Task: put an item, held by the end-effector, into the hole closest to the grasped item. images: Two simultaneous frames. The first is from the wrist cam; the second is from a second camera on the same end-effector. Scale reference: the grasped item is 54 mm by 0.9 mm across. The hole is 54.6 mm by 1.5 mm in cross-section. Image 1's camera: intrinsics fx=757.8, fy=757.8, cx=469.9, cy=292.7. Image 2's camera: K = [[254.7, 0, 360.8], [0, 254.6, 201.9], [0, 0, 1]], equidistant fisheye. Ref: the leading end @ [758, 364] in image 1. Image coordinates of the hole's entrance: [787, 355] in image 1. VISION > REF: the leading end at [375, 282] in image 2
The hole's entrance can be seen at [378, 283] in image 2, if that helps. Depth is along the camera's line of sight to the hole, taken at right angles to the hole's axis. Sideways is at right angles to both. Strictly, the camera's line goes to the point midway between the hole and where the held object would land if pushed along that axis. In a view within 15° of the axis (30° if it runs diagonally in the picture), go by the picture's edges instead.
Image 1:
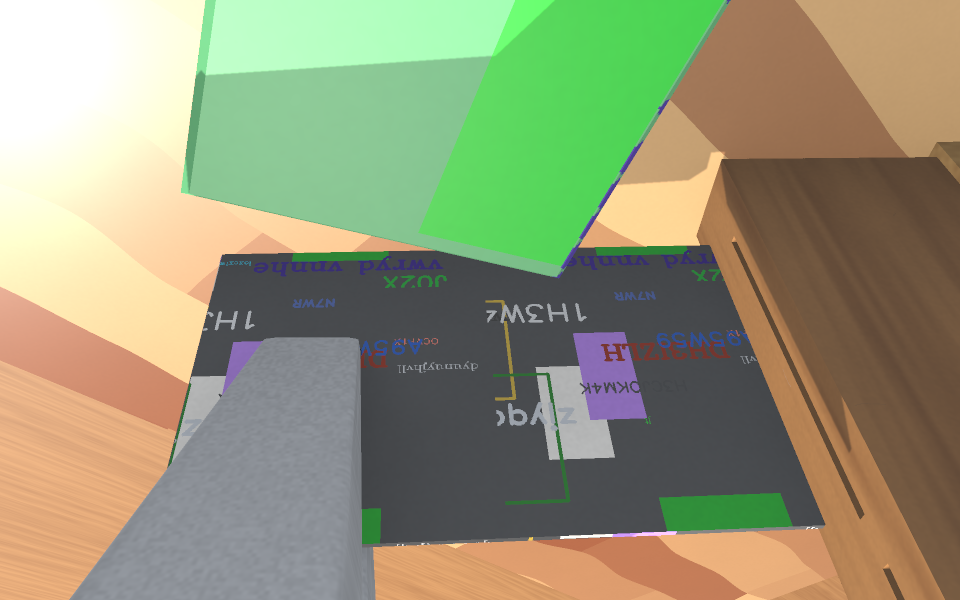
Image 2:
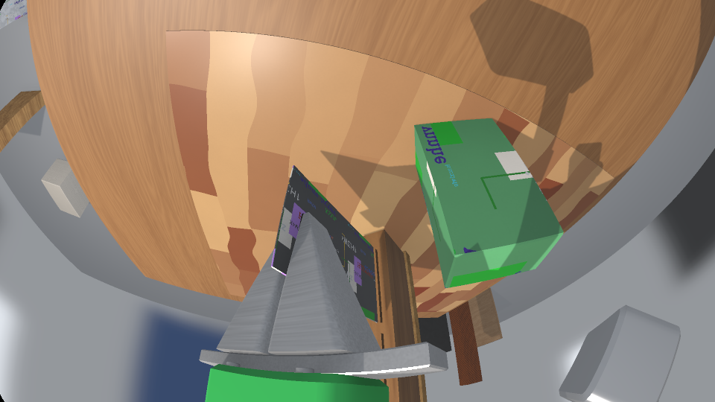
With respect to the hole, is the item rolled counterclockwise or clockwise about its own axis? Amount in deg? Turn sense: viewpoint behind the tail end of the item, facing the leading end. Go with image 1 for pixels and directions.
0°

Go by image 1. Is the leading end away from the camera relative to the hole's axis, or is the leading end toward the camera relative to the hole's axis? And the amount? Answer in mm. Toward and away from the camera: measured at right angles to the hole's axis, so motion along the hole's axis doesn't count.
0 mm

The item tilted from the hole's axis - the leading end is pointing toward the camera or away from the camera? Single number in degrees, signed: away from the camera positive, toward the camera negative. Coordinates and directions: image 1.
-1

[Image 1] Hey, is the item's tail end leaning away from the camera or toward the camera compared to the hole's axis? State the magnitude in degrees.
Away, 1°

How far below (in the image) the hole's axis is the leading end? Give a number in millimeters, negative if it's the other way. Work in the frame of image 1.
1
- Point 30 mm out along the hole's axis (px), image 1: [596, 361]
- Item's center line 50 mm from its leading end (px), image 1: [434, 373]
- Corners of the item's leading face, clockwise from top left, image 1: [712, 250], [822, 515], [820, 518], [711, 254]
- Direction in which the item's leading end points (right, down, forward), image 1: [1.00, -0.02, 0.06]
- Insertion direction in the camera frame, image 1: [1.00, -0.02, 0.07]
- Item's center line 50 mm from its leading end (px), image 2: [331, 248]
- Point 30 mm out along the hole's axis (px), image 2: [357, 266]
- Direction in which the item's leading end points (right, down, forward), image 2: [0.48, 0.57, 0.67]
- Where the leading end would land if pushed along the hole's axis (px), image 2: [378, 284]
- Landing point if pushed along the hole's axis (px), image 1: [788, 363]
